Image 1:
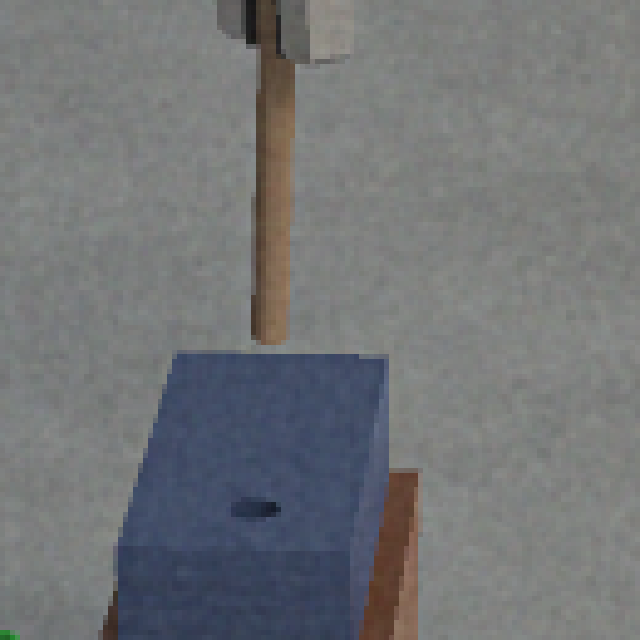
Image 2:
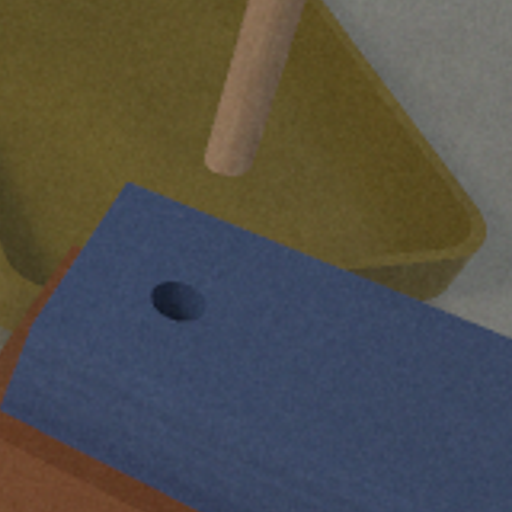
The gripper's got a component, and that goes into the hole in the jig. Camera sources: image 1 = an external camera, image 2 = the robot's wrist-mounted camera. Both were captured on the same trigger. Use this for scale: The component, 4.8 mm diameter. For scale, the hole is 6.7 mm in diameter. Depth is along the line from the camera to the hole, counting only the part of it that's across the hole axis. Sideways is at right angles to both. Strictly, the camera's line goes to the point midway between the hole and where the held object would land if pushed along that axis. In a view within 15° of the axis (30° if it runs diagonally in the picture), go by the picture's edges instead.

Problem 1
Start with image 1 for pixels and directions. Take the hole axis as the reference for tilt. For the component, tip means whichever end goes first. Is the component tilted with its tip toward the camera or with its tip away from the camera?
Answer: It's tilted 7.4° with its tip away from the camera.
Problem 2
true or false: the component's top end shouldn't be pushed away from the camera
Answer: false
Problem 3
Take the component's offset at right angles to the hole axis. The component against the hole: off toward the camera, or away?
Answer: toward the camera
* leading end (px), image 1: x=269, y=335
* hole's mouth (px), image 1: x=254, y=509
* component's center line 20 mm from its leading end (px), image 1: x=273, y=197
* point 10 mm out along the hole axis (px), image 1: x=253, y=439
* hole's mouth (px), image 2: x=178, y=301
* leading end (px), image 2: x=228, y=160
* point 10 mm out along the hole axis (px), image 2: x=206, y=248
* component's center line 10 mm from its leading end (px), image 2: x=249, y=89
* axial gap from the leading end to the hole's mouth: 25.4 mm
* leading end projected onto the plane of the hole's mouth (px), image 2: x=154, y=306
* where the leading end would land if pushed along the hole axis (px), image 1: x=271, y=516
